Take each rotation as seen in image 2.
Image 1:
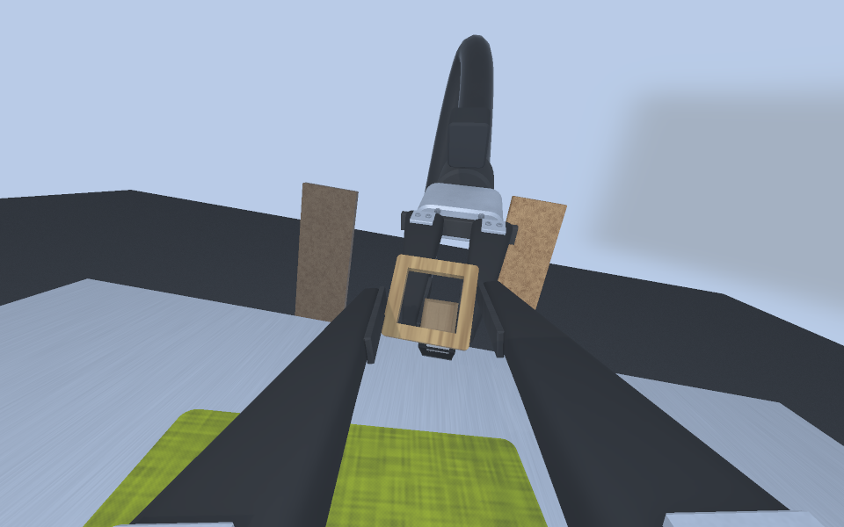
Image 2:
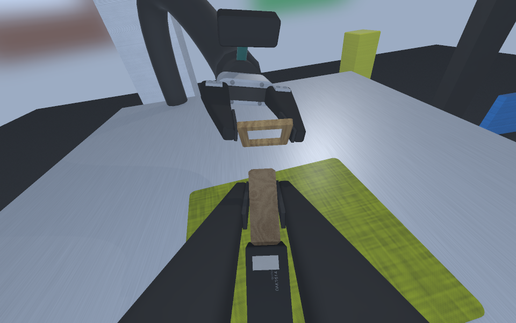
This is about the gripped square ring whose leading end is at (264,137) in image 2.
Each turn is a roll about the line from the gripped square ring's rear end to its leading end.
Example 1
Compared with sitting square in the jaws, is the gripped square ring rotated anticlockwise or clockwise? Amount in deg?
13° anticlockwise

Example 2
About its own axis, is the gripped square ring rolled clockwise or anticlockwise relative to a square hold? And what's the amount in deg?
13° anticlockwise
